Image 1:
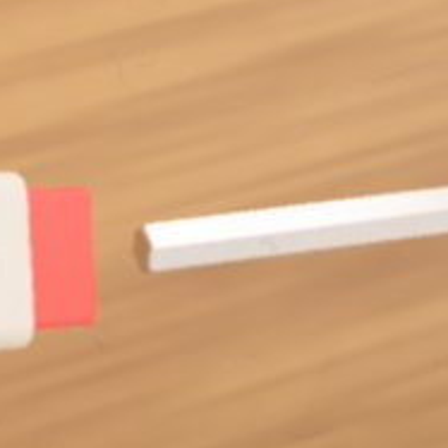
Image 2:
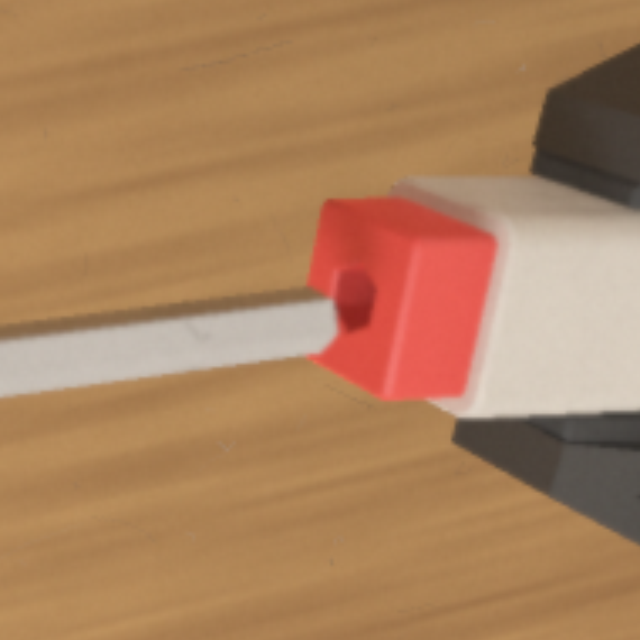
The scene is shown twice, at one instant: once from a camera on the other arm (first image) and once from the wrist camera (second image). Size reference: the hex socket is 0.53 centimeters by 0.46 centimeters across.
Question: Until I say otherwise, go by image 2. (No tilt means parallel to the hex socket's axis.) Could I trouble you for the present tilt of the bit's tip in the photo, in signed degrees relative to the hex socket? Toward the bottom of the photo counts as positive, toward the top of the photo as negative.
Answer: -5°

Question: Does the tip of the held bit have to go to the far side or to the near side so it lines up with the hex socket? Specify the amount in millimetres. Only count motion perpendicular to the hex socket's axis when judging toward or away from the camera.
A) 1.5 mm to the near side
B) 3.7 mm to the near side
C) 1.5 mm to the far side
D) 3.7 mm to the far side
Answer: D

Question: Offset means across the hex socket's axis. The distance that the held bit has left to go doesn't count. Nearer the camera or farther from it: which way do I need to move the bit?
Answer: Farther from it.
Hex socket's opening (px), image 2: (351, 297)
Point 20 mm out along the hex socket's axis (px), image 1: (260, 244)

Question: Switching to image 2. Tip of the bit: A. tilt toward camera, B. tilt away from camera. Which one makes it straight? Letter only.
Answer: A
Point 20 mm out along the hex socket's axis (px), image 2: (107, 303)

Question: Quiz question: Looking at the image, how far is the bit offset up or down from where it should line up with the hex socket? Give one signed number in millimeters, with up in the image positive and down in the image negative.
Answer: -1.5 mm
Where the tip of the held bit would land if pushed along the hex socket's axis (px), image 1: (86, 253)
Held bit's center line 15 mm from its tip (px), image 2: (136, 343)

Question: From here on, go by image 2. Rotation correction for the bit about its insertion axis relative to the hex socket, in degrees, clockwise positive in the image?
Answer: +24

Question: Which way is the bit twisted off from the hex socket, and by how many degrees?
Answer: Counterclockwise, 24°
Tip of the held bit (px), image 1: (141, 250)
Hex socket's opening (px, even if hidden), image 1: (68, 255)
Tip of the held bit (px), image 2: (319, 319)
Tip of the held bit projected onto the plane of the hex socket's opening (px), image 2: (384, 317)
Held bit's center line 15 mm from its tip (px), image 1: (293, 230)
